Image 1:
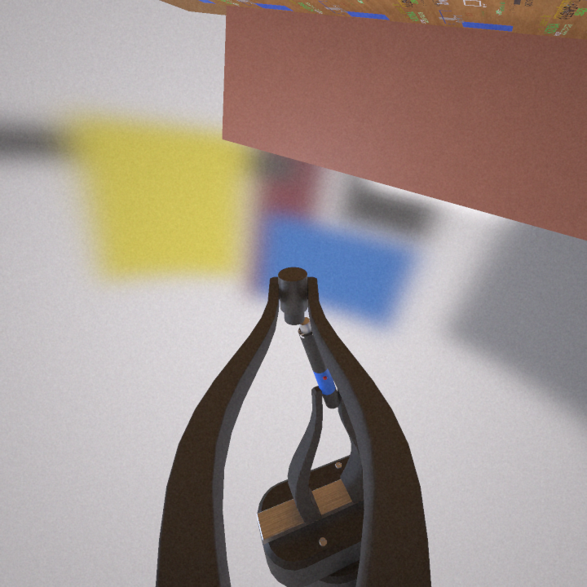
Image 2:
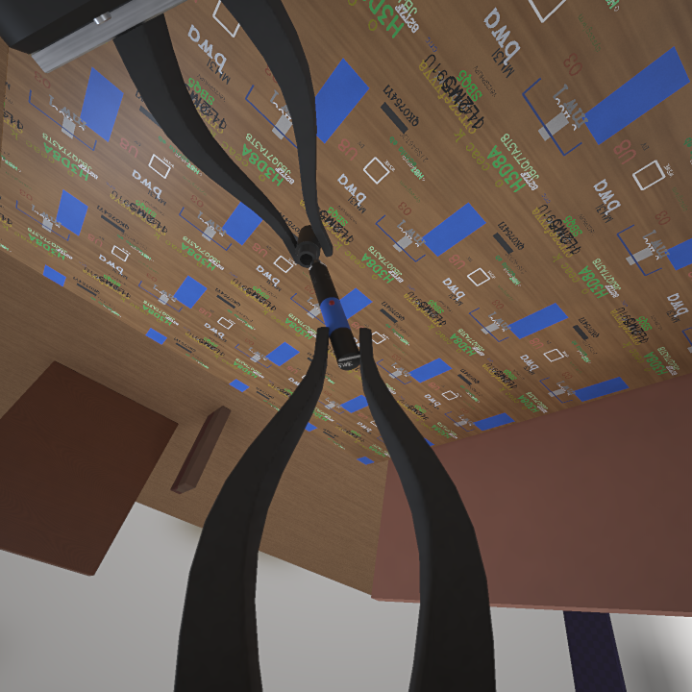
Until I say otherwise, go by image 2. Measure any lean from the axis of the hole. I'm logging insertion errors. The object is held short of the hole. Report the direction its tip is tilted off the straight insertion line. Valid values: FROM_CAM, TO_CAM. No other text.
FROM_CAM
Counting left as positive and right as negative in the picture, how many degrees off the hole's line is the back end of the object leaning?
-14.1°
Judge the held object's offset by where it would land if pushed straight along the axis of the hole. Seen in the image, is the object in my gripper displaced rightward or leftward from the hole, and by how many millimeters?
Rightward, 5 mm
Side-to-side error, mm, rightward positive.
5 mm
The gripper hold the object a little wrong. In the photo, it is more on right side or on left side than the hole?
Right side
